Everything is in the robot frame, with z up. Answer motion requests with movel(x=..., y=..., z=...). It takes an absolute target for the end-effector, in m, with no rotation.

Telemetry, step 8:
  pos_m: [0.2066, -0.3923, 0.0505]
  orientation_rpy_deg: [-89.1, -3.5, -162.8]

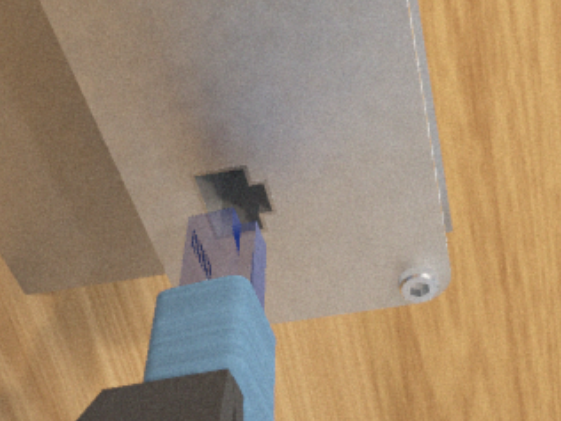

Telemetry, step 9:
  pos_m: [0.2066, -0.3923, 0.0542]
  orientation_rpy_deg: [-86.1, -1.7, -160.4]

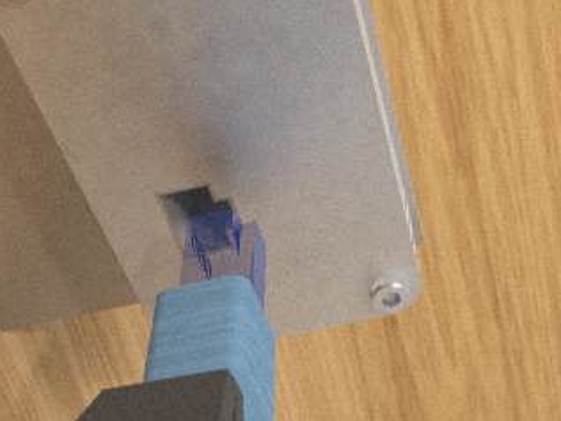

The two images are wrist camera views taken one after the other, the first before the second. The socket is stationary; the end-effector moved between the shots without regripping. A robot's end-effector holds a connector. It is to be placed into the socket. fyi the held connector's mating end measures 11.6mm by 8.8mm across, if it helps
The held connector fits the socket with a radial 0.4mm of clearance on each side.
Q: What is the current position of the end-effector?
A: [0.2066, -0.3923, 0.0542]
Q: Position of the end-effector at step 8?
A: [0.2066, -0.3923, 0.0505]
